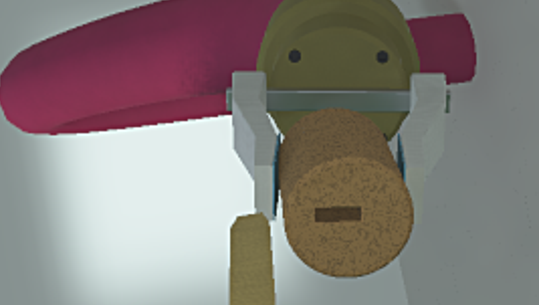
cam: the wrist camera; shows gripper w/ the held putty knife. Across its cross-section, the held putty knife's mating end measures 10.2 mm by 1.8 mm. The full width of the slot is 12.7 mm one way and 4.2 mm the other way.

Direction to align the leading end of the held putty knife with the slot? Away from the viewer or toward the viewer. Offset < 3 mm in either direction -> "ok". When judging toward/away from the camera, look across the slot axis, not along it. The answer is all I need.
Away
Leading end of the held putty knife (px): (250, 215)
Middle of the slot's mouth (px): (338, 215)
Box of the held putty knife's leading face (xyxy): [237, 212, 262, 219]
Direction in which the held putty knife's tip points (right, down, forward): [0.02, -0.44, 0.90]
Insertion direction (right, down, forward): [0.02, -0.44, 0.90]
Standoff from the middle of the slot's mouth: 4.0 mm
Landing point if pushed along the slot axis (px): (250, 210)
